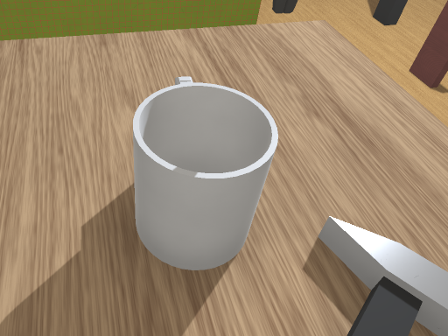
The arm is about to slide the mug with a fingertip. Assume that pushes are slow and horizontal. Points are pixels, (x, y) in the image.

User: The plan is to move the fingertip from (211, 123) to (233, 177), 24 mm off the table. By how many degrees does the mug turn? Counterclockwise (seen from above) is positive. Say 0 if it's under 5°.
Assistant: -11
